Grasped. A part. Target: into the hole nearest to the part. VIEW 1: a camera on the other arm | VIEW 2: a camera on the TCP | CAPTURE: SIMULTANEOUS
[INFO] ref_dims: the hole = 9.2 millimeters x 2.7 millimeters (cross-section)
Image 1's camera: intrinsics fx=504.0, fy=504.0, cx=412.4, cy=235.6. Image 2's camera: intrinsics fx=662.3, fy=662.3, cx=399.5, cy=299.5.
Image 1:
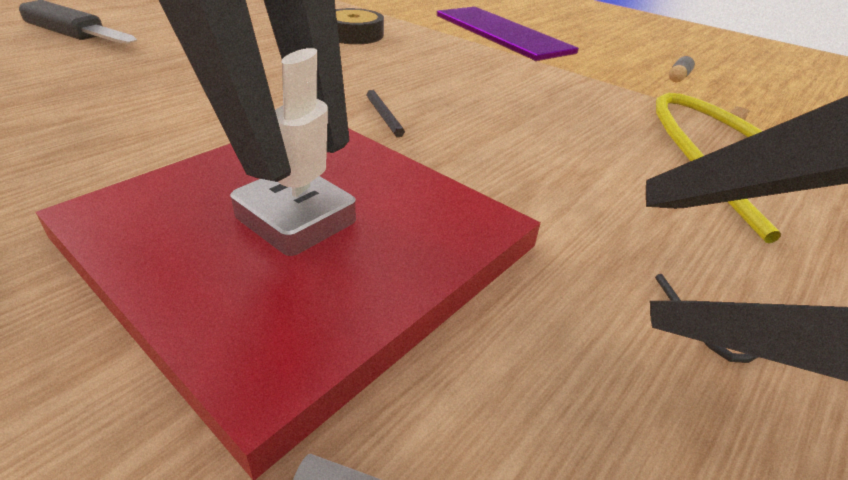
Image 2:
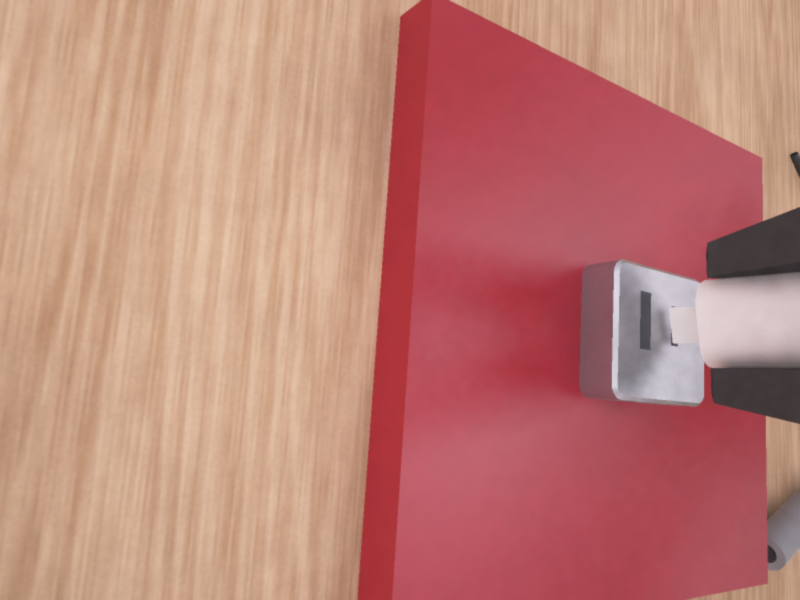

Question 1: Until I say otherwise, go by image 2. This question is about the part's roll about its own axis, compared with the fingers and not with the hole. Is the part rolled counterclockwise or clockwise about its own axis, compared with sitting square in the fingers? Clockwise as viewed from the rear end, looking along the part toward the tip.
counterclockwise
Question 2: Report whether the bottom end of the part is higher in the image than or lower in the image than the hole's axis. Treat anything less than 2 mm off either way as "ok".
ok
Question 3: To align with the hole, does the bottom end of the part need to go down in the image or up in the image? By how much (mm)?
0.2 mm down
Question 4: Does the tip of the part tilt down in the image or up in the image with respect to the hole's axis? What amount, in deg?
1° up
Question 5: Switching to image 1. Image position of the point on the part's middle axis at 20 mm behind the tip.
[300, 141]
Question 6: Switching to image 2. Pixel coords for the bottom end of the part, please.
[672, 325]
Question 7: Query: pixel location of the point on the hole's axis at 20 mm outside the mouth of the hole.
[763, 321]
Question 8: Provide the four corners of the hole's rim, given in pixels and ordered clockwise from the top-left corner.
[671, 305], [678, 307], [678, 346], [671, 345]
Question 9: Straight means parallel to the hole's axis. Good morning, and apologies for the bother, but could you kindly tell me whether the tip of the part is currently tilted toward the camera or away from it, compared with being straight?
Toward
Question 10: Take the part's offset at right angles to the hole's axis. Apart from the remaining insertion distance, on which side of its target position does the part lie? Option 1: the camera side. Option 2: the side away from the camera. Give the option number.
1
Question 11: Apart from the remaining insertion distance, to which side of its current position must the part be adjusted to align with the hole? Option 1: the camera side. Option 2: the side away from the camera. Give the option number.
2
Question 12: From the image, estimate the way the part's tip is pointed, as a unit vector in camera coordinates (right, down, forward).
[-0.66, 0.07, 0.75]
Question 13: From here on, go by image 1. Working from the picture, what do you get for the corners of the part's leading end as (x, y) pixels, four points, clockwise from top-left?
[292, 195], [306, 185], [310, 186], [296, 197]
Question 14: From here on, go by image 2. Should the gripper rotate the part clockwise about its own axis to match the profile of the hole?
yes
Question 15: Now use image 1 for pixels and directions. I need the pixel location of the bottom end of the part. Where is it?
[301, 191]
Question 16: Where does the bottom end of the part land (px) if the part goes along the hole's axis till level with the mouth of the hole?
[301, 193]
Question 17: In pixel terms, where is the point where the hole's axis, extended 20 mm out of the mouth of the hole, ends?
[301, 143]
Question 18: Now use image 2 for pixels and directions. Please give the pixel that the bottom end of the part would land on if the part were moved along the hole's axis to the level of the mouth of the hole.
[668, 325]
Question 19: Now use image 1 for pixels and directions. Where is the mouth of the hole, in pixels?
[306, 196]
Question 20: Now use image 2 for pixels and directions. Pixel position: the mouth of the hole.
[674, 326]
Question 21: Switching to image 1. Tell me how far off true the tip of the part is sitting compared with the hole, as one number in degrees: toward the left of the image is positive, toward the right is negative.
4°
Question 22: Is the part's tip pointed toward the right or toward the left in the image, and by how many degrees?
Toward the left, 4°
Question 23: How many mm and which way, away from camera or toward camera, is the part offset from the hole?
2.0 mm away from the camera.
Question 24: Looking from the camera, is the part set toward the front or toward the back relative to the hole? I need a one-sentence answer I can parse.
It is set toward the back.
